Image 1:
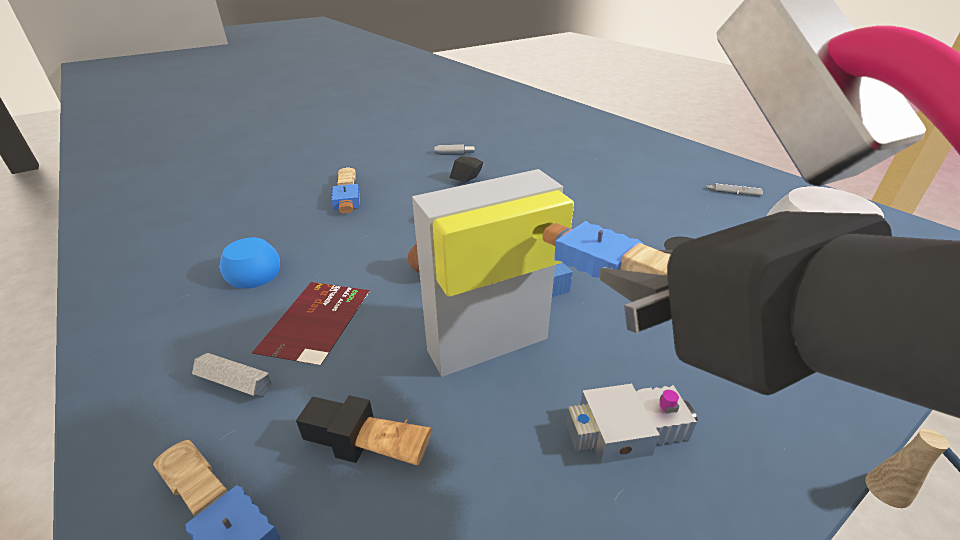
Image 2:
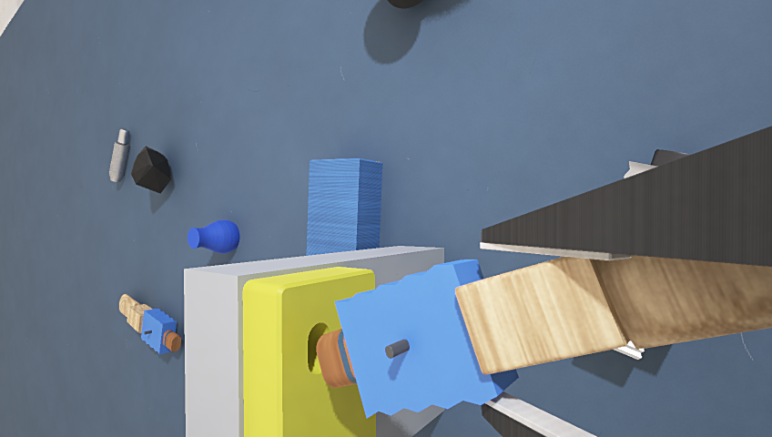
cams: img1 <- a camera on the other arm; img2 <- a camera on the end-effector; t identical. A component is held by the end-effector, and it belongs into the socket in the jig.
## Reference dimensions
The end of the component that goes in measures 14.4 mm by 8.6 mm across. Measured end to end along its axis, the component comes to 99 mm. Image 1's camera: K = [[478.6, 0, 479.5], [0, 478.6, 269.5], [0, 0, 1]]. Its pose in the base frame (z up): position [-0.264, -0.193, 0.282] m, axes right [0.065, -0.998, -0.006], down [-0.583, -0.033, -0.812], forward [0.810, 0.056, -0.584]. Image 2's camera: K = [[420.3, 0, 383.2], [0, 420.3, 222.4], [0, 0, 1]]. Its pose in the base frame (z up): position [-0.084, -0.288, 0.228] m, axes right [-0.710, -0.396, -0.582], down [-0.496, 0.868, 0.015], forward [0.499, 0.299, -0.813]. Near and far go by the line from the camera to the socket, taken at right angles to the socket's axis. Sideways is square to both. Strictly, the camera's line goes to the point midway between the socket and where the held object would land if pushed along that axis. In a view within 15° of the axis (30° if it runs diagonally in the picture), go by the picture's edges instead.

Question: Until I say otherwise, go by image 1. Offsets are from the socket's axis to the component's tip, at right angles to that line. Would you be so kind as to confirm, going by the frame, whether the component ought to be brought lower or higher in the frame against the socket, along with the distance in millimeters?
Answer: Lower, 2 mm
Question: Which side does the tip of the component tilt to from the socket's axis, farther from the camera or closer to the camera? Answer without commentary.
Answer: Closer
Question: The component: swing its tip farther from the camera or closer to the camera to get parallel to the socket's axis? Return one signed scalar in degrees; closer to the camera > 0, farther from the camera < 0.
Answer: -13
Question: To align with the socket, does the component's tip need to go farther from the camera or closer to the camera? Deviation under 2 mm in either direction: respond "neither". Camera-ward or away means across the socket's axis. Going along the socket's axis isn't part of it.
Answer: Farther
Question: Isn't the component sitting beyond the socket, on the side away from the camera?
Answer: No
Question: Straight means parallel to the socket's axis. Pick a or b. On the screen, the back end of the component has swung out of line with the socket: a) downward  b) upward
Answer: b
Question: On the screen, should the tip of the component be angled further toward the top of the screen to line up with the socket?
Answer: Yes
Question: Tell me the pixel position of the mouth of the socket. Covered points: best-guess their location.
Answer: (543, 230)
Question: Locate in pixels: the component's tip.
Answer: (549, 232)
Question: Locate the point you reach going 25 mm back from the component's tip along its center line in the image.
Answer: (588, 247)
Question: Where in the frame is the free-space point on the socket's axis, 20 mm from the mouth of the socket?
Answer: (563, 247)
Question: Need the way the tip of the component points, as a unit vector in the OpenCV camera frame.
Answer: [-0.73, -0.37, 0.58]
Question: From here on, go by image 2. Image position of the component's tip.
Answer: (330, 360)
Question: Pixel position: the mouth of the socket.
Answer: (319, 348)
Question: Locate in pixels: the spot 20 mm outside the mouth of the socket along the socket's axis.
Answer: (374, 362)
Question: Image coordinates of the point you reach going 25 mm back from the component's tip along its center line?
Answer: (400, 343)
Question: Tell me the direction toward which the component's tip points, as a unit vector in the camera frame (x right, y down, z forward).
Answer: [-0.74, 0.35, 0.58]
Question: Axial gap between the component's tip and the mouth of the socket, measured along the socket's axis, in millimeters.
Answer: 8 mm
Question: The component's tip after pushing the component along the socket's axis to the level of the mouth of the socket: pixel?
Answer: (310, 355)
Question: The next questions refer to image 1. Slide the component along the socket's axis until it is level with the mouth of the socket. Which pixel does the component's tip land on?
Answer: (542, 225)
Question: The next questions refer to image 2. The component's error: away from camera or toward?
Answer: Toward the camera.
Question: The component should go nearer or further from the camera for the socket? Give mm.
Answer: Further, 3 mm.
